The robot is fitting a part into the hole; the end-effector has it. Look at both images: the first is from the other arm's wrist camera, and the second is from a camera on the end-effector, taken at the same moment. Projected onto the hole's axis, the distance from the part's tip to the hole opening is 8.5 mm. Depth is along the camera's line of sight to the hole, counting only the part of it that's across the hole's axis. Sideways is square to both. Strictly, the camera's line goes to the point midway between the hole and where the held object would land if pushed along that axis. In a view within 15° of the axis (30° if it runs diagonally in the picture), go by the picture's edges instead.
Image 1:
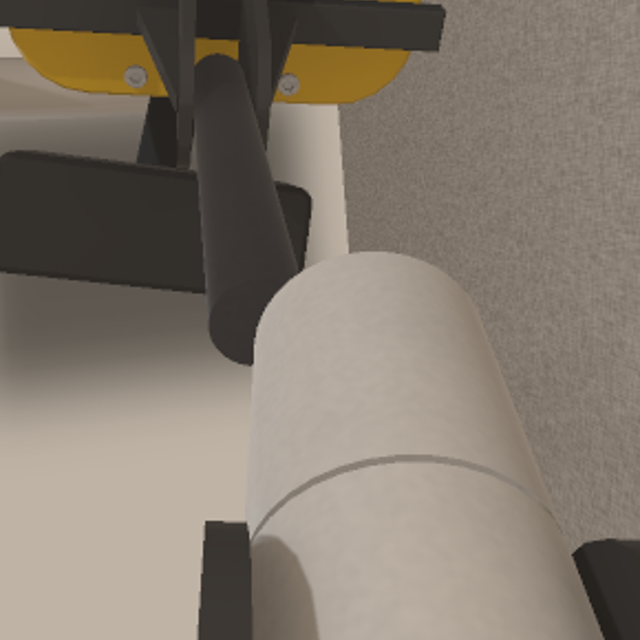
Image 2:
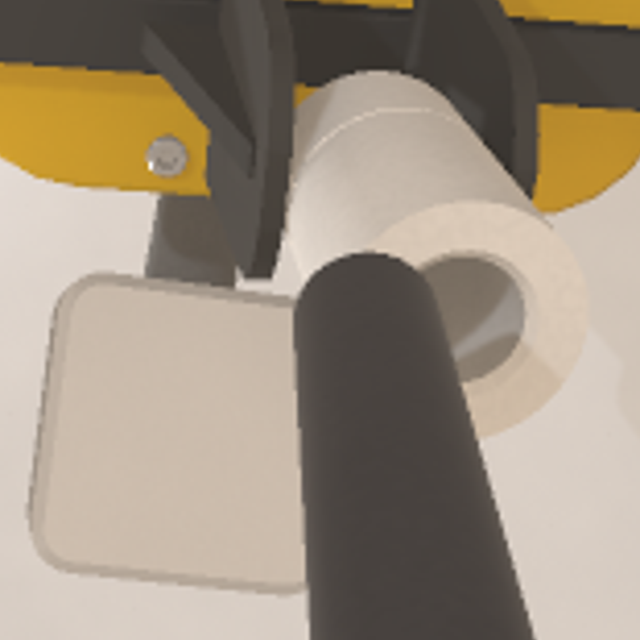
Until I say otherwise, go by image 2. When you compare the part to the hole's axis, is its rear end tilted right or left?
left
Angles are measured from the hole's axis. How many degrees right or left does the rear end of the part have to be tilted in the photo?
5° right.
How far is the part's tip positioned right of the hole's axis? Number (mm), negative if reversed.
-5.6
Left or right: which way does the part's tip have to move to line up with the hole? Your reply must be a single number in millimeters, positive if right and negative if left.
5.6
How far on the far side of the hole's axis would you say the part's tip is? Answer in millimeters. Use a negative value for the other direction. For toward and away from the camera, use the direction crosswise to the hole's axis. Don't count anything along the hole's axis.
-7.9
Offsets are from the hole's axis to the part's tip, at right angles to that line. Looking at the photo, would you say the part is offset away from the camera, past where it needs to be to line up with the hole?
No
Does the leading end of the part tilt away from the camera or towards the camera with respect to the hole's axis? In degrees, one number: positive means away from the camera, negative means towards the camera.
5
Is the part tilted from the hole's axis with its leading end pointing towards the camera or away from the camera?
away
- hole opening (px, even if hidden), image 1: (368, 351)
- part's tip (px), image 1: (260, 323)
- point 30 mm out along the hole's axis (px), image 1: (344, 199)
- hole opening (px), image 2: (460, 325)
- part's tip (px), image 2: (366, 321)
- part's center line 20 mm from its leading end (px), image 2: (390, 464)
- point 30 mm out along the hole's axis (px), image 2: (590, 551)
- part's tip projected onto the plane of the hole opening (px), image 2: (344, 272)
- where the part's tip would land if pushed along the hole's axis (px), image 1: (257, 379)
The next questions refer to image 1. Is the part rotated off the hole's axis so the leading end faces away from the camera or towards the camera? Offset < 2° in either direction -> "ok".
ok
